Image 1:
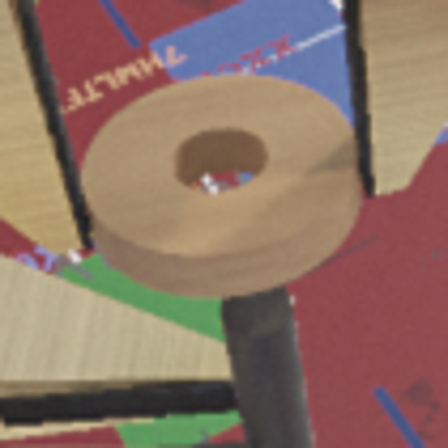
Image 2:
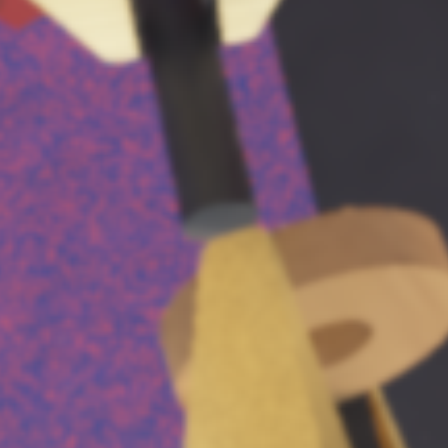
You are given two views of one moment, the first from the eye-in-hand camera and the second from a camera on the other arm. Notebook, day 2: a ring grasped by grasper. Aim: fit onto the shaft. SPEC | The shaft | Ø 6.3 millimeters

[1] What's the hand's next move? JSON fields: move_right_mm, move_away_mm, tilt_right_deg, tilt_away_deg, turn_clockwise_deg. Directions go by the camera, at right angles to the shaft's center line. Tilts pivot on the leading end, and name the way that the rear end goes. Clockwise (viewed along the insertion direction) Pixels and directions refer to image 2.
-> {"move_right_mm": -4.8, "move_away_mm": 1.9, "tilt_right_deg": -6, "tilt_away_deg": 0, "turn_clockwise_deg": 0}
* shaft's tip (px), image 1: (255,307)
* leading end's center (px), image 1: (226,203)
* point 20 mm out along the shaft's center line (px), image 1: (227,144)
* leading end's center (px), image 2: (301,288)
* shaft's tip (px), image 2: (221,222)
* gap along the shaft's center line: 7.9 mm
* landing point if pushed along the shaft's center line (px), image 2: (278,197)
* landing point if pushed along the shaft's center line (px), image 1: (237,264)
